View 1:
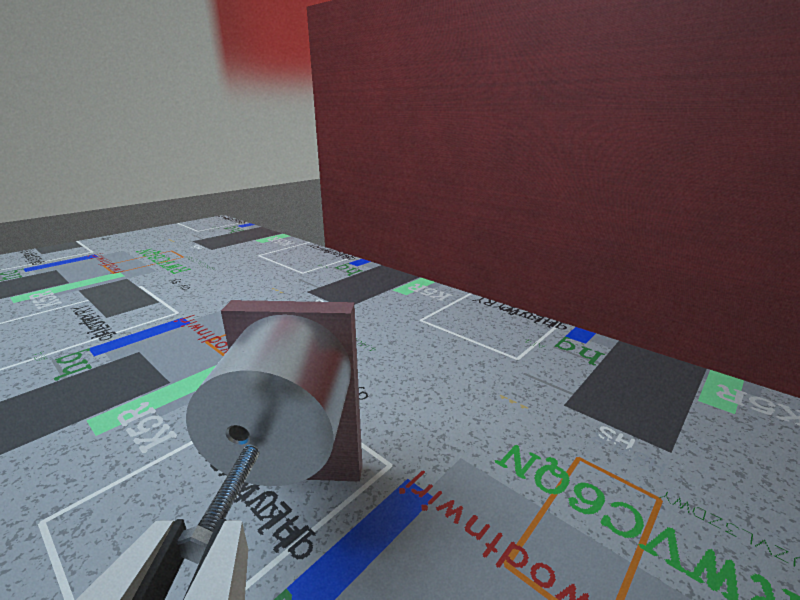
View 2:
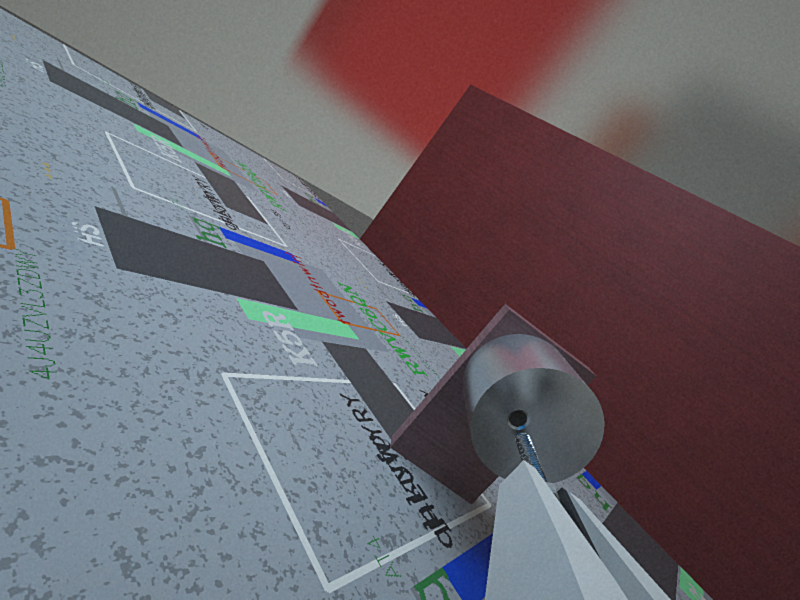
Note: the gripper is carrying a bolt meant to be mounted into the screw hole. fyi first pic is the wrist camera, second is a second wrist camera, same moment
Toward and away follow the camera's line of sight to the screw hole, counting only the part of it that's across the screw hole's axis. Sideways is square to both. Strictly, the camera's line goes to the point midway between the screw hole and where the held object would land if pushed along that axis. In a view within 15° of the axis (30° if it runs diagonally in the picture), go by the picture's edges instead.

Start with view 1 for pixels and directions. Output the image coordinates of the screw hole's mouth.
(237, 434)
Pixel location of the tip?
(252, 450)
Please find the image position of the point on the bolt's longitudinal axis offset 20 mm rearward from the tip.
(224, 499)
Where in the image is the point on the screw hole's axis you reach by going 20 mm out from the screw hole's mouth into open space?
(211, 481)
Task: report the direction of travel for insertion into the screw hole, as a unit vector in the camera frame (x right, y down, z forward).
[0.04, -0.41, 0.91]
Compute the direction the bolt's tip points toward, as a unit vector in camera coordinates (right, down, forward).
[0.10, -0.41, 0.91]
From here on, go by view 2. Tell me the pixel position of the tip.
(522, 439)
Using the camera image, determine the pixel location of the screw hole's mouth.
(518, 419)
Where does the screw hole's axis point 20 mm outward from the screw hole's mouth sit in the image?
(530, 449)
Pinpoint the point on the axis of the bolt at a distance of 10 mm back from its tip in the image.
(527, 453)
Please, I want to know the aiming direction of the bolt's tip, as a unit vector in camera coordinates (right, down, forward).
[0.11, -0.20, 0.97]
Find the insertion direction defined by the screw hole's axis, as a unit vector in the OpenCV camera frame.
[0.07, -0.24, 0.97]
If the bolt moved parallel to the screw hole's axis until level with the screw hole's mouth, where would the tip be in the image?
(521, 435)
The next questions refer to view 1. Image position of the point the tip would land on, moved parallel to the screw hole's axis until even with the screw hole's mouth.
(254, 445)
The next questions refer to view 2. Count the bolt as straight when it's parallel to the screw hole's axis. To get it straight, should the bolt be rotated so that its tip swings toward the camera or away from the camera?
Toward the camera
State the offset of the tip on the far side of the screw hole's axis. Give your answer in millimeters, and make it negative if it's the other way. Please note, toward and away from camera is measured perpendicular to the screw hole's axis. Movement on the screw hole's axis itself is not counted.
+6.8
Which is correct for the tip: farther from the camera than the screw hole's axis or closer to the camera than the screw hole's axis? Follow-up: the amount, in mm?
6.8 mm farther
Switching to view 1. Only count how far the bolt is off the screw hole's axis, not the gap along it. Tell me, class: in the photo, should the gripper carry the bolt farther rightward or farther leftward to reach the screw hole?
It should carry it farther leftward.
